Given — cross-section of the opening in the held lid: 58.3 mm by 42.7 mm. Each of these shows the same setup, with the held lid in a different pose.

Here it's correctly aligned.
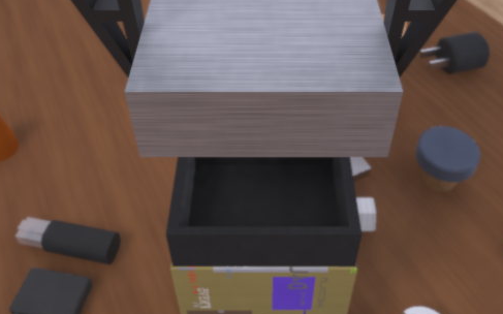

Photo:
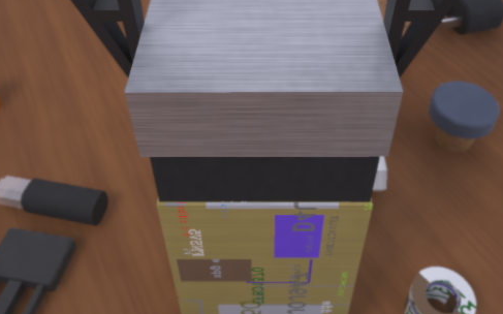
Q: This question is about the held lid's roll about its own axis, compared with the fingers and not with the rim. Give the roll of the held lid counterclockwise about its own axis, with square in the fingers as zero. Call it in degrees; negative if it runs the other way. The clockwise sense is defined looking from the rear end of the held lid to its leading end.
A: 0
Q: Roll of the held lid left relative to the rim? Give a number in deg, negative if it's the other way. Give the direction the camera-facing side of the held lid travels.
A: 0
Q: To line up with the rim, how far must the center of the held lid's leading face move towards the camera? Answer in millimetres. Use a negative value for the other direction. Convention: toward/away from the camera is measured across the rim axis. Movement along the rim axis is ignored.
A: 0.0
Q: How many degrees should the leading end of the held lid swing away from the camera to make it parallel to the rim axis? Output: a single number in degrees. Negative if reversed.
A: 0
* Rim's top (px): (264, 99)
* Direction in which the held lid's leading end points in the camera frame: [0.00, 0.75, 0.66]
